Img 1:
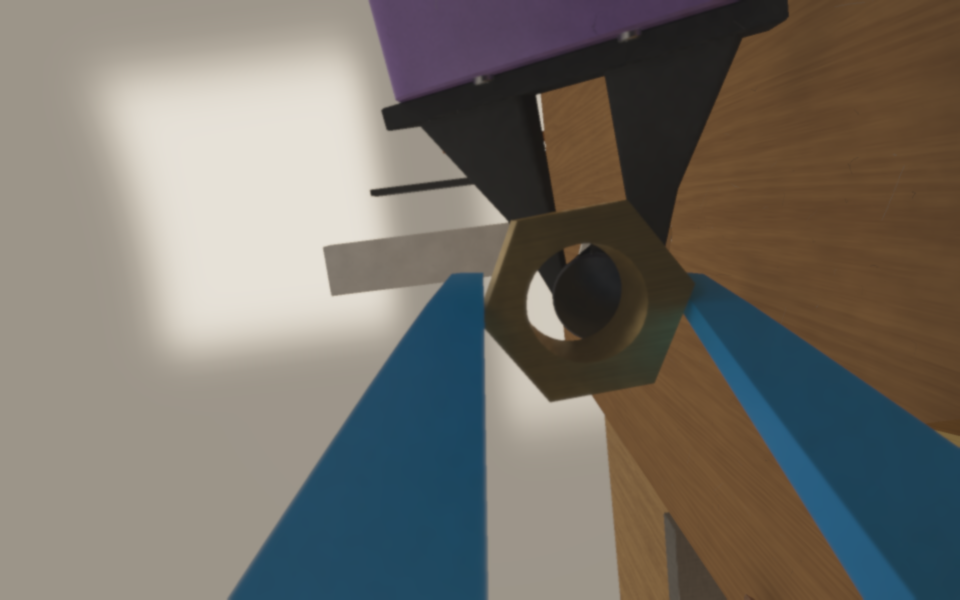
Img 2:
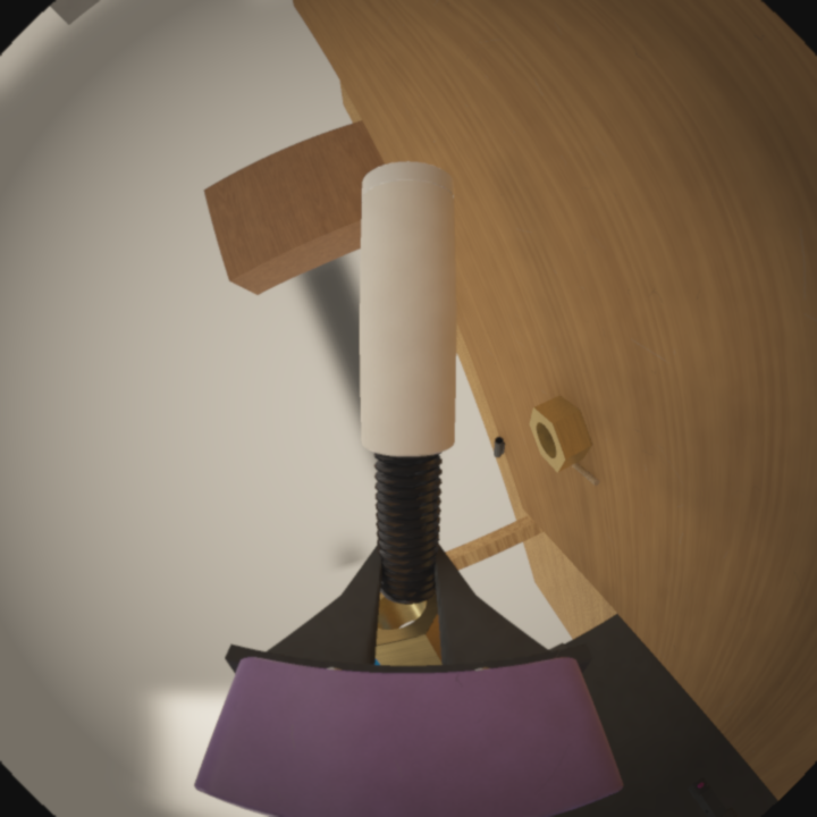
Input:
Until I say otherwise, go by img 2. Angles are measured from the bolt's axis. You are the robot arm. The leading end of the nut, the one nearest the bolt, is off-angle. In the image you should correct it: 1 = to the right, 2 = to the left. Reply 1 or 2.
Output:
1
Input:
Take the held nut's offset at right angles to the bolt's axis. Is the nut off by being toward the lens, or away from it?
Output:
Toward the lens, 4 mm.
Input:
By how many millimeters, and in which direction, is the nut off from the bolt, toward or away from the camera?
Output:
4 mm toward the camera
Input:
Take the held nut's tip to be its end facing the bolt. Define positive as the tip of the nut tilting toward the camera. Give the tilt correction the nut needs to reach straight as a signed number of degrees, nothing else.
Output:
2
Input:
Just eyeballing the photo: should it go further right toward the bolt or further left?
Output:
It should go further right.
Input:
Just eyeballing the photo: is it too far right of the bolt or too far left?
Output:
It's too far left.
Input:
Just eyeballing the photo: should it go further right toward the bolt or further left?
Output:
It should go further right.
